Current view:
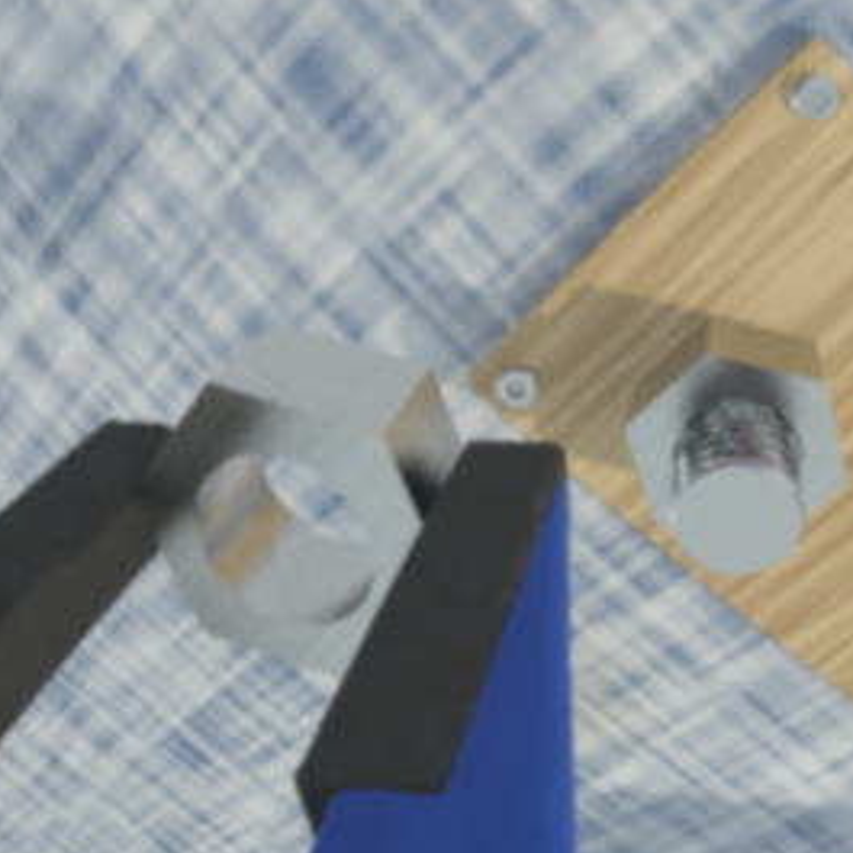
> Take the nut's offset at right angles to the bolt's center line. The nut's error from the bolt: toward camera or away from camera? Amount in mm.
Toward camera, 4.6 mm.
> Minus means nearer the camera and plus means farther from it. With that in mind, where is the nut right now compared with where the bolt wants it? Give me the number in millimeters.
-4.6 mm
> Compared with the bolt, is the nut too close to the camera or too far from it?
Too close
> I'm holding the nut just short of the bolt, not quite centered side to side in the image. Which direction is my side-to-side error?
Leftward.
